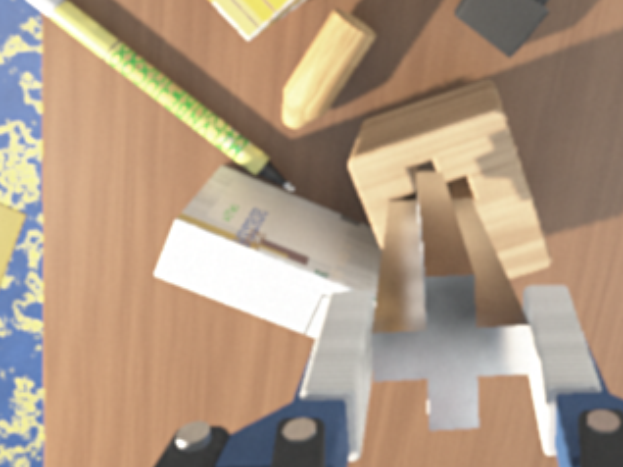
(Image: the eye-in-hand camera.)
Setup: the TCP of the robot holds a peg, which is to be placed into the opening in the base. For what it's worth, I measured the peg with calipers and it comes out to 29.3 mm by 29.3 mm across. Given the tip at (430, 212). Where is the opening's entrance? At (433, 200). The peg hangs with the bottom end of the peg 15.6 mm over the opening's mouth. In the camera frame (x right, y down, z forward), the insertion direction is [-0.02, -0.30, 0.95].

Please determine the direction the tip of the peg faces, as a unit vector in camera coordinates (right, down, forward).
[-0.06, -0.11, 0.99]

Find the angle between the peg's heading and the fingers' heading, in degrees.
12°

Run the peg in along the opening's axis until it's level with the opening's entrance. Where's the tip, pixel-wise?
(431, 196)

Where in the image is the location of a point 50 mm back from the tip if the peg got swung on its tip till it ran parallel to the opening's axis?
(428, 281)

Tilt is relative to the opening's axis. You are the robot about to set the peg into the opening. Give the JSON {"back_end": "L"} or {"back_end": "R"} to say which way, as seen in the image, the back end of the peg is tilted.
{"back_end": "R"}

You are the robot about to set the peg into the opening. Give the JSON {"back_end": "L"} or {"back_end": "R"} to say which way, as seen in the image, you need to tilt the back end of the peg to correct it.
{"back_end": "L"}

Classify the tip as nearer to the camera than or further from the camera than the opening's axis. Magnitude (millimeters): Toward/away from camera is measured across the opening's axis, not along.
Nearer, 1.5 mm

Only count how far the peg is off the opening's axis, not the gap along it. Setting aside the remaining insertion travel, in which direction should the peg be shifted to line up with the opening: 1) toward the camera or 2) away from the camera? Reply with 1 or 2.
2

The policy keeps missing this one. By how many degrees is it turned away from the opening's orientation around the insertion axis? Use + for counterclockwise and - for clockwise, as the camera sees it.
-17°

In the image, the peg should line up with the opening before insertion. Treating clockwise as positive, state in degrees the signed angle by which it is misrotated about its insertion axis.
+17°

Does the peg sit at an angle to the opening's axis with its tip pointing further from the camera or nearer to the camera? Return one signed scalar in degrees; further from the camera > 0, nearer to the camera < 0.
11

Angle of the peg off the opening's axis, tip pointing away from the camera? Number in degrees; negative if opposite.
11
